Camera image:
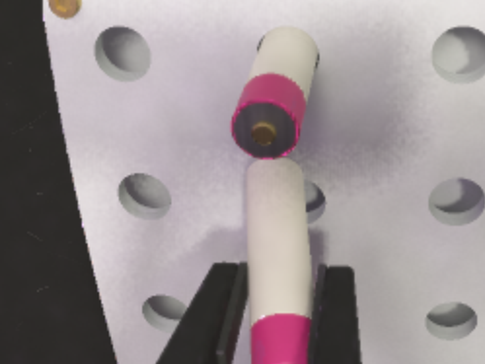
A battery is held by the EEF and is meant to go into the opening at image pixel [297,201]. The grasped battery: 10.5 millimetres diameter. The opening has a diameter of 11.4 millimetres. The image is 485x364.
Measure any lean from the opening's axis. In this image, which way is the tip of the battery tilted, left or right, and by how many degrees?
Left, 12 degrees
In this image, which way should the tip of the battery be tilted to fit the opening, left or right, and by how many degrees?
Right, 12 degrees
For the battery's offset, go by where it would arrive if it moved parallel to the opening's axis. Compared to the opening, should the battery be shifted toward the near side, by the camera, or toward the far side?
Toward the far side, 10 mm.
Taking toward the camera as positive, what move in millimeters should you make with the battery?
-10 mm
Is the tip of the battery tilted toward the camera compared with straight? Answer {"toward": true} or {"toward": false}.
{"toward": true}
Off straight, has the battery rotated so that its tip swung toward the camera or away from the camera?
Toward the camera
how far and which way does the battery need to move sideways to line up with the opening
5 mm right
